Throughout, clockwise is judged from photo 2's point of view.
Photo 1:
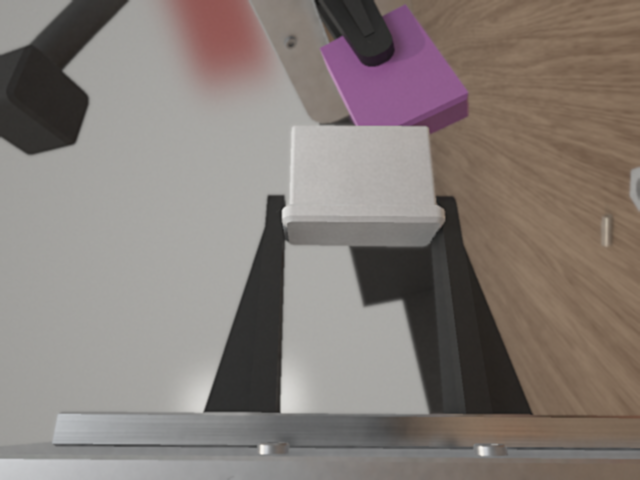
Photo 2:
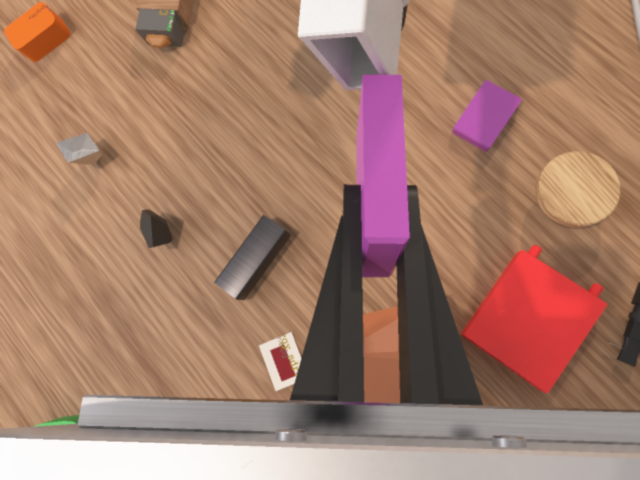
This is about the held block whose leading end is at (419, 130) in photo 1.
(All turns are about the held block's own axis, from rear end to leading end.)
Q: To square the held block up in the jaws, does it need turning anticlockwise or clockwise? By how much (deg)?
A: 0°
